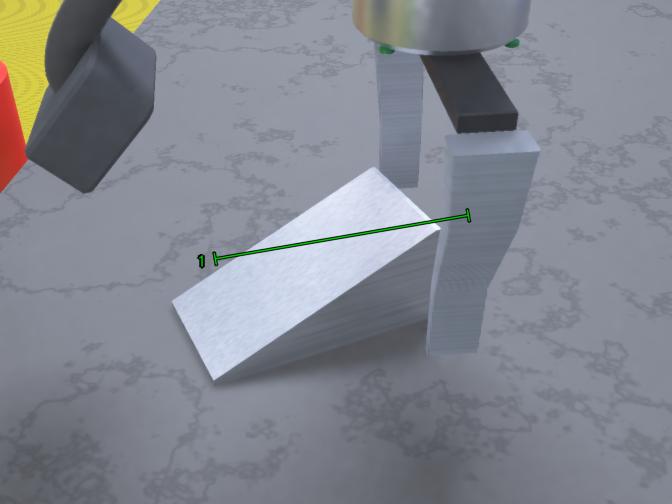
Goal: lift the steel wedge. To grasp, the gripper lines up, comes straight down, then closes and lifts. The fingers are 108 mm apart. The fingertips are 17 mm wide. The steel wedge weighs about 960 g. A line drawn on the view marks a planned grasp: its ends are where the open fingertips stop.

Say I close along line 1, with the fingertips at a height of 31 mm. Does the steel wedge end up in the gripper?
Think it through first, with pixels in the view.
Open fingertips: [215, 258] and [468, 215]
Way in: clear.
The fingers overlap it by 13 mm from their tips.
They meet a corner or a slope.
That's too steep for friction to hold.
Answer: No.
